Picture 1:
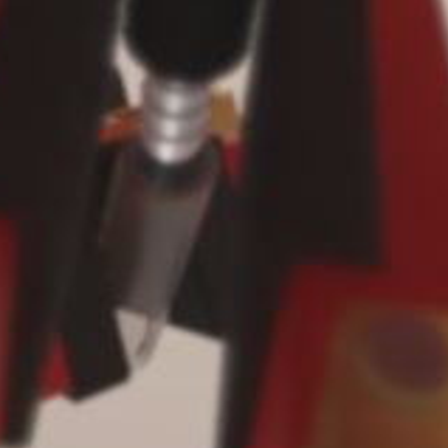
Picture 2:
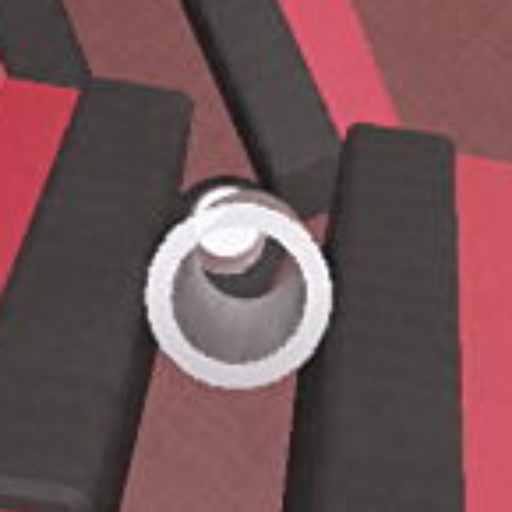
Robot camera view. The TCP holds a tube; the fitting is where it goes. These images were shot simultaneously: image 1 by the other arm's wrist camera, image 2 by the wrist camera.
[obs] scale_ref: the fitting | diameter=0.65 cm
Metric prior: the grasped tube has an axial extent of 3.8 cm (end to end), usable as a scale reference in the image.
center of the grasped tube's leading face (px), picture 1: (170, 156)
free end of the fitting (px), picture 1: (170, 137)
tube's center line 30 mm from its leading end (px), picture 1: (127, 302)
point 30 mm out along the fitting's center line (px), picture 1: (141, 328)
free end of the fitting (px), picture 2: (227, 222)
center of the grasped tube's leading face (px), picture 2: (246, 252)
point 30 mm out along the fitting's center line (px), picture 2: (228, 173)
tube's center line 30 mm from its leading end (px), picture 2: (241, 283)
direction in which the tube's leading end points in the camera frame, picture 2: [-0.05, 0.08, 1.00]
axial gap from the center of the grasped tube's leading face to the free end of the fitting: 6.5 mm
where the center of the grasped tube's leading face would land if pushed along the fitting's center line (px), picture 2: (245, 259)
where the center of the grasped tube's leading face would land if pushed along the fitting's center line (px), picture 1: (177, 110)
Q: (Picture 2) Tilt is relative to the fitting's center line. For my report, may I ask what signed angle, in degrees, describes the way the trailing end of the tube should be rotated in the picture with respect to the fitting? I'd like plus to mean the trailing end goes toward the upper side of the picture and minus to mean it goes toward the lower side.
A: +8°
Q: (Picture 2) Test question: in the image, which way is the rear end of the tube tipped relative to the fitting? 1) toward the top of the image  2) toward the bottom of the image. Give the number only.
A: 2
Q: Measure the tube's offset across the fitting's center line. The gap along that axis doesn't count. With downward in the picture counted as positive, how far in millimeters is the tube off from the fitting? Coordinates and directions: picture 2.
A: +2.9 mm
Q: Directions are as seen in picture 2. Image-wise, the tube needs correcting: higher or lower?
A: Higher
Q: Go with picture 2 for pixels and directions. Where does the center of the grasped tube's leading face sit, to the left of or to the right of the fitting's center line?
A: right
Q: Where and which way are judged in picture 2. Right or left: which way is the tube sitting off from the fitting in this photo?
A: right
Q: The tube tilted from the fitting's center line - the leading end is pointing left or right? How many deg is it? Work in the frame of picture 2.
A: right, 1 degree
